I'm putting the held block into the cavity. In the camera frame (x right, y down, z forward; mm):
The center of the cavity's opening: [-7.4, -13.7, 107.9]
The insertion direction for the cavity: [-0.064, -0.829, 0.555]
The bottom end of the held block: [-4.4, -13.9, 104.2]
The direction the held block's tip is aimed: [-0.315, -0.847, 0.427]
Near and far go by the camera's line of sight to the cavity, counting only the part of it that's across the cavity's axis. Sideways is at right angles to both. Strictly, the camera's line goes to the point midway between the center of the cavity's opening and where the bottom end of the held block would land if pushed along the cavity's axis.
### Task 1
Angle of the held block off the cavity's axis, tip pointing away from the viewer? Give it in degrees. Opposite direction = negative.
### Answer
-7

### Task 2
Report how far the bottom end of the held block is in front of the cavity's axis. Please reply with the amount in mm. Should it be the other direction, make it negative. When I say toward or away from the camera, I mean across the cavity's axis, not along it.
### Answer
+3.2

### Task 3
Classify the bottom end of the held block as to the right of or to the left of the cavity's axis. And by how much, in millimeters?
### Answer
right, 2.9 mm

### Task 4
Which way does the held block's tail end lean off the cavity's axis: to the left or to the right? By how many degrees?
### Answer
right, 15 deg
